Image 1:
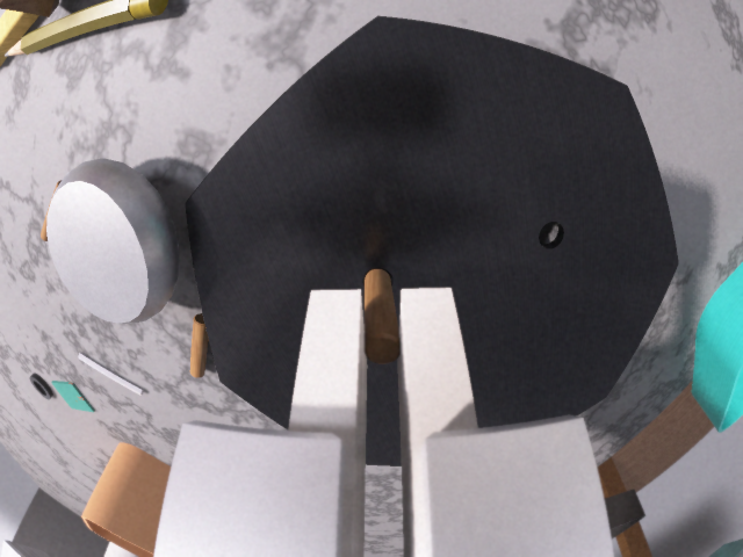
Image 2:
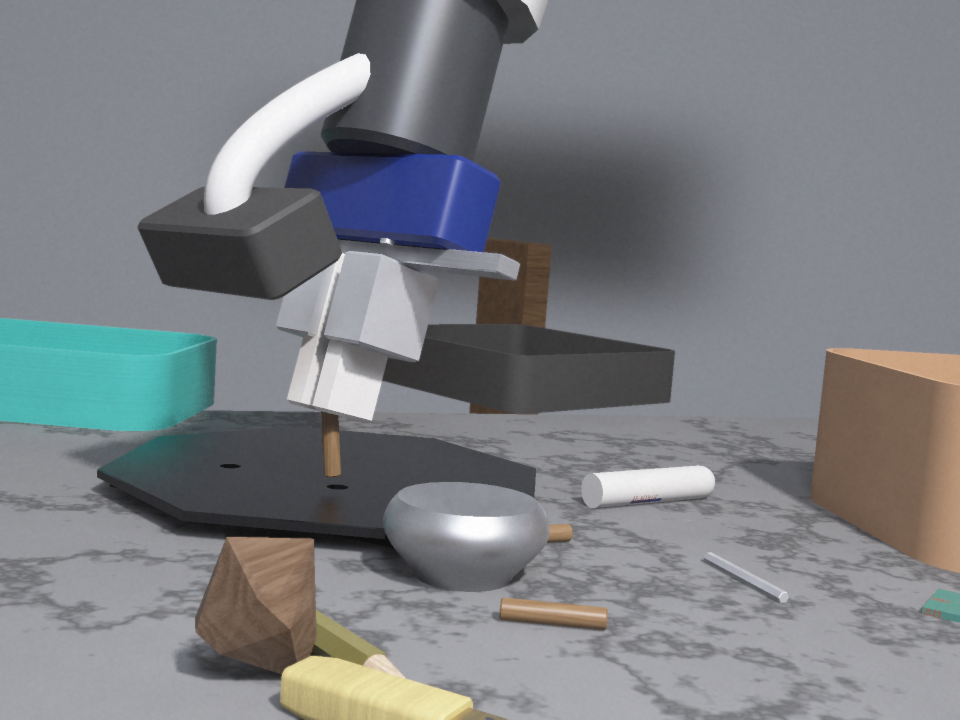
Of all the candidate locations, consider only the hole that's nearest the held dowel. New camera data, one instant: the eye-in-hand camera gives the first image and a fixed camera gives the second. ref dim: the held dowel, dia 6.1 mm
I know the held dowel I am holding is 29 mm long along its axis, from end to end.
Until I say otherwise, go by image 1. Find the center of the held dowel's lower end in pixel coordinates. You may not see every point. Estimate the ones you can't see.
(377, 280)
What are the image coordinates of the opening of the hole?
(378, 281)
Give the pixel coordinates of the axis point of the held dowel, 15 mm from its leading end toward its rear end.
(379, 310)
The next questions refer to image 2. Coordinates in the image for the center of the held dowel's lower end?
(332, 475)
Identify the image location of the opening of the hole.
(337, 487)
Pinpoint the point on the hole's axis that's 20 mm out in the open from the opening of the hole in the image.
(340, 431)
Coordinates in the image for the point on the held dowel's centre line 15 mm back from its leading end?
(330, 433)
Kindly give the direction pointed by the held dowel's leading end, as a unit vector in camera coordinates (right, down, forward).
[0.02, 0.98, 0.17]
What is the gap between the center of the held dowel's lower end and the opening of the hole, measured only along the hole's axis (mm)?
5 mm
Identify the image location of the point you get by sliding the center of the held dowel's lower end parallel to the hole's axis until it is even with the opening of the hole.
(331, 488)
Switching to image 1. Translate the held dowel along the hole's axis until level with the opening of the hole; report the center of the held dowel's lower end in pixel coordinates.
(377, 271)
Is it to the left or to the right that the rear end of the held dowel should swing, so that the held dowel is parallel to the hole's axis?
left
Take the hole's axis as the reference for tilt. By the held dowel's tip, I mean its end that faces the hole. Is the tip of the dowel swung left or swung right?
It's swung left.
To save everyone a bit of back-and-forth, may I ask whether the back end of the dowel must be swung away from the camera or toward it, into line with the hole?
Away
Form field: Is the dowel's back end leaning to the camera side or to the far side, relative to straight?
The back end leans 6° to the camera side.
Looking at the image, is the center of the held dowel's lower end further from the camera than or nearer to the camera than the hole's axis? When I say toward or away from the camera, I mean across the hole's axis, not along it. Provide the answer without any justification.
nearer
